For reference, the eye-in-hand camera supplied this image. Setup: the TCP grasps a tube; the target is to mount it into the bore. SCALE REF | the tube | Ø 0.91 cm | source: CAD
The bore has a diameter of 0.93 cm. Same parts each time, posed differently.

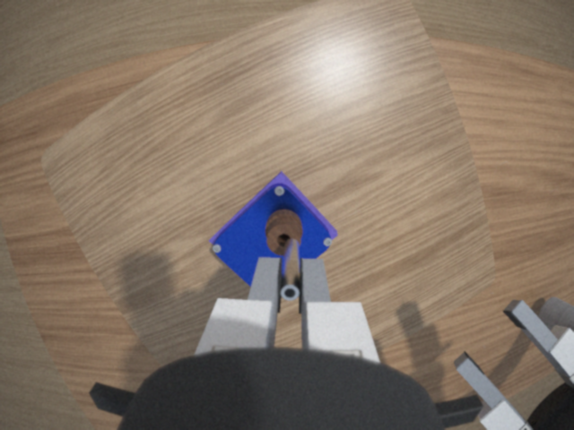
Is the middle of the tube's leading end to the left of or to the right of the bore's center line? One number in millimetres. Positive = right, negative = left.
5.3
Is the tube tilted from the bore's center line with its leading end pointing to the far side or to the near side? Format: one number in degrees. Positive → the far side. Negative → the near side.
0
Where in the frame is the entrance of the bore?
(283, 240)
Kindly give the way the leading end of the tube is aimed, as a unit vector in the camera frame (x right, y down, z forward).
[0.03, -0.30, 0.95]
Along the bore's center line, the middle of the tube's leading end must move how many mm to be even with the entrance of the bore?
7.8 mm

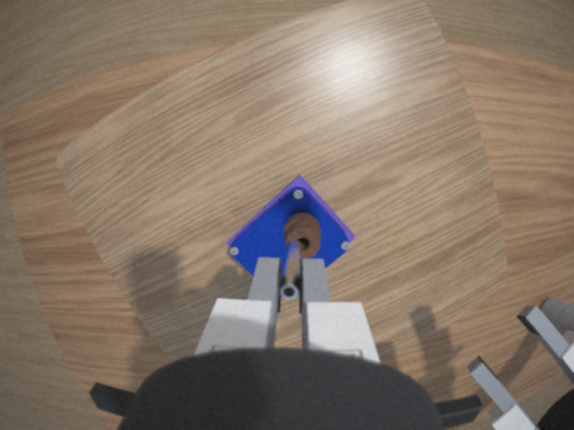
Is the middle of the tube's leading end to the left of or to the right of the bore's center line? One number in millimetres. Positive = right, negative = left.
-4.8
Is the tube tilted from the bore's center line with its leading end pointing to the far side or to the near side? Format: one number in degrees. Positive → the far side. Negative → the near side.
2
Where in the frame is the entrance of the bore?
(302, 244)
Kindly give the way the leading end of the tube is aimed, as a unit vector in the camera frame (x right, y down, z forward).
[0.08, -0.27, 0.96]
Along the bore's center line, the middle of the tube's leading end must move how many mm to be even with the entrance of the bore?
7.8 mm

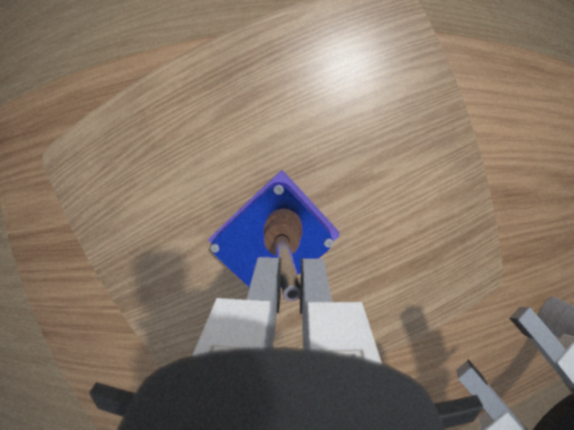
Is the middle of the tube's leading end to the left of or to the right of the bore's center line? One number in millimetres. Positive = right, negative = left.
0.0
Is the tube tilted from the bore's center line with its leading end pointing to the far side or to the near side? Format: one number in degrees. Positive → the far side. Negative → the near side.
-2
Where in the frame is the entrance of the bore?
(281, 241)
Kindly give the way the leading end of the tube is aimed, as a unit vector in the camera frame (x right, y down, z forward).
[-0.10, -0.34, 0.93]
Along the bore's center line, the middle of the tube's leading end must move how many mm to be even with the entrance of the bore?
1.9 mm

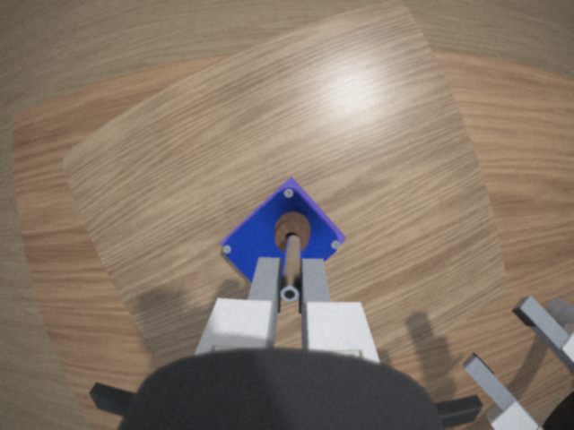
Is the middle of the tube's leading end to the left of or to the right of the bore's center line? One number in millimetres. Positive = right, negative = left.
1.8
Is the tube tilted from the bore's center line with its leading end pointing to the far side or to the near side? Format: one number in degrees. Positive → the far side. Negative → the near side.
-9
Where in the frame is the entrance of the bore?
(291, 238)
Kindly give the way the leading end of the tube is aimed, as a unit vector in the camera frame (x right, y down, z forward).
[0.05, -0.34, 0.94]
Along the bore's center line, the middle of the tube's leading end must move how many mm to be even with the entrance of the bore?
13.5 mm

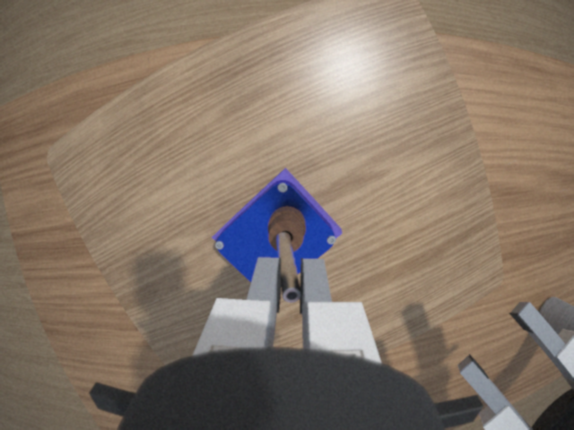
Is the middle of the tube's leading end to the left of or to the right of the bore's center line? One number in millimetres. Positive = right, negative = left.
-1.6
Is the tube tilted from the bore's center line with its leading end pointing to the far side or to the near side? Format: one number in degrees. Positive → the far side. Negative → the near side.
-6
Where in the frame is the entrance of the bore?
(285, 237)
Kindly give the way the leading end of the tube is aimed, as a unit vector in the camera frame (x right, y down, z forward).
[-0.08, -0.40, 0.91]
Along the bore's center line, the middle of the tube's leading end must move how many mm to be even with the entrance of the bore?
6.1 mm

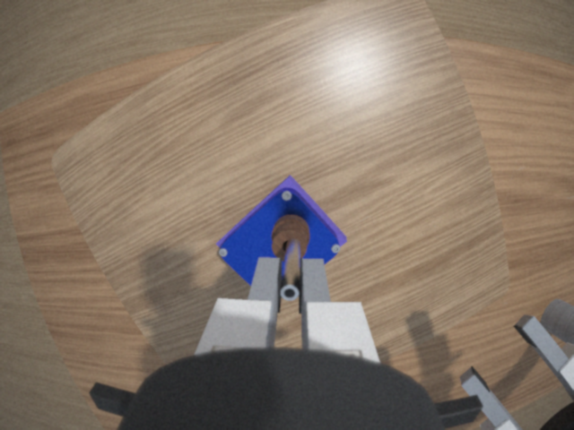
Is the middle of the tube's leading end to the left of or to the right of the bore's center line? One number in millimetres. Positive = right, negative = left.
2.7
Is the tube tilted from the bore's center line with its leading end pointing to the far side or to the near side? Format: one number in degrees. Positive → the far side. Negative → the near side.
0
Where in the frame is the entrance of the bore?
(289, 247)
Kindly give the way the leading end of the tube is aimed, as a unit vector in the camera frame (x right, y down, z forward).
[0.05, -0.30, 0.95]
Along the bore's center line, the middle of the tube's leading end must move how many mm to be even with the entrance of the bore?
1.9 mm

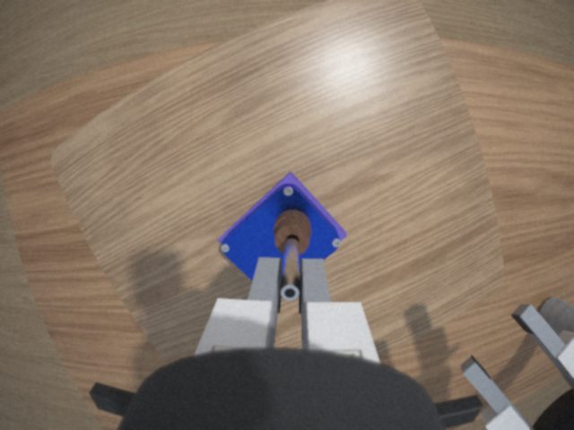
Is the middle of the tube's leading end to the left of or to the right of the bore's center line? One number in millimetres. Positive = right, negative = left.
0.0
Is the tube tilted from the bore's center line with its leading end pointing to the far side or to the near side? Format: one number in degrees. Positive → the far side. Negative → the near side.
0
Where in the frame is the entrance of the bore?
(292, 241)
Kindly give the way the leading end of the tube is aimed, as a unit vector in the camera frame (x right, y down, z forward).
[0.03, -0.30, 0.95]
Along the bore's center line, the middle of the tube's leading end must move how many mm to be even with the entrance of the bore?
7.1 mm

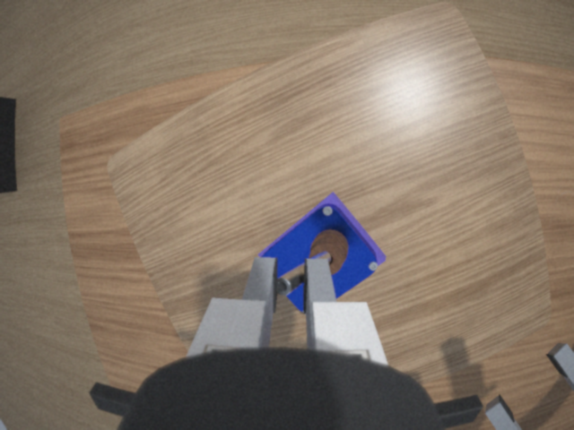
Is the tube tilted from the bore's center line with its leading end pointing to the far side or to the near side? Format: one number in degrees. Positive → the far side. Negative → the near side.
1
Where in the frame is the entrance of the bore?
(325, 260)
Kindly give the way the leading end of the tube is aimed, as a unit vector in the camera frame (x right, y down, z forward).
[0.45, -0.11, 0.88]
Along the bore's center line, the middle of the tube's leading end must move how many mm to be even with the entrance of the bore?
7.5 mm
